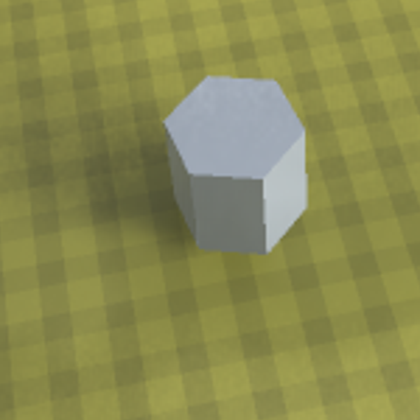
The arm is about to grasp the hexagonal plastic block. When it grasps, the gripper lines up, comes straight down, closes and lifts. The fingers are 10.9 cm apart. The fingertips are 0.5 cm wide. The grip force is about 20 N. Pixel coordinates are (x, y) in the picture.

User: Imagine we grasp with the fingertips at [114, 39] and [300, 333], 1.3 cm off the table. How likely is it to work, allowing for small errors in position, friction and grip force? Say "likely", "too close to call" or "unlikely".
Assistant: too close to call
